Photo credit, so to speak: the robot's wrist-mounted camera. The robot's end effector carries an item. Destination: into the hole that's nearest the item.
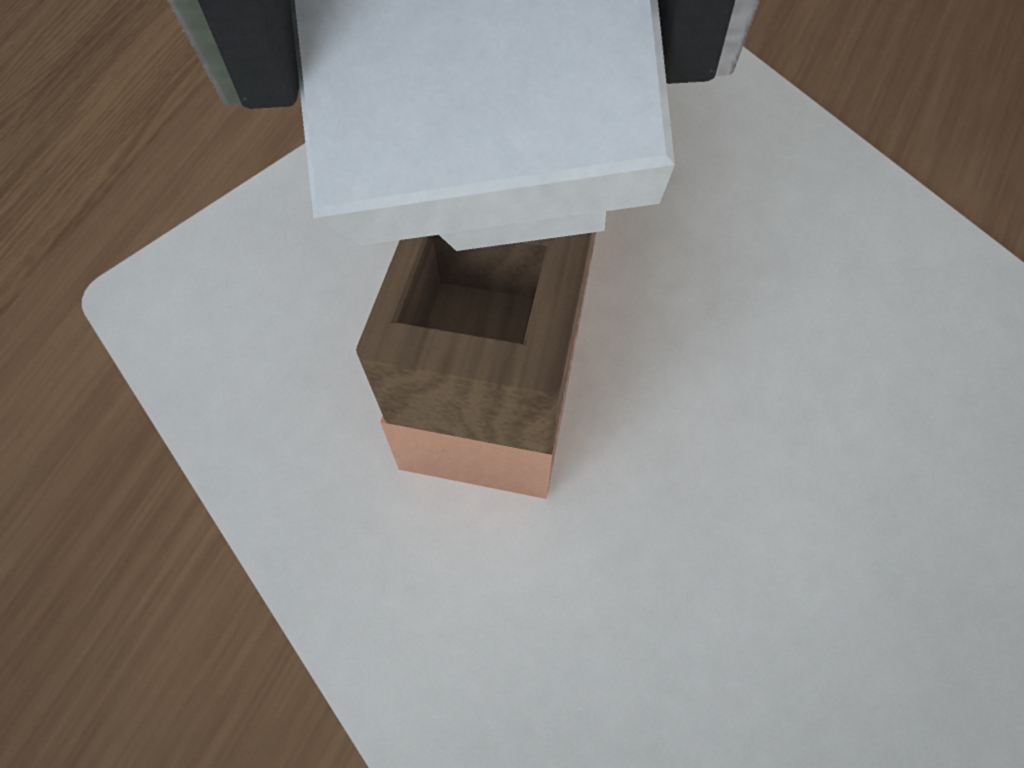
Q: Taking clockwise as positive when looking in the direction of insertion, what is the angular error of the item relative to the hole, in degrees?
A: -16°
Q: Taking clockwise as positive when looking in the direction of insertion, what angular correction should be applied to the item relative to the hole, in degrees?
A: 16°
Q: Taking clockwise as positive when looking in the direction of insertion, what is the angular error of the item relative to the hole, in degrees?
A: -16°
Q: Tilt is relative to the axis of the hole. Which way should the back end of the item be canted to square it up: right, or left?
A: It should be canted right.
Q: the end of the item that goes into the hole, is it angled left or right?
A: right
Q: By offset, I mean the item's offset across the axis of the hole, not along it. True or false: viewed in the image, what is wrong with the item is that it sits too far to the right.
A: True
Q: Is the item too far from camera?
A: Yes
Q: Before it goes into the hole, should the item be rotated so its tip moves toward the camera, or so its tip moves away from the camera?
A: It should be rotated so its tip moves toward the camera.
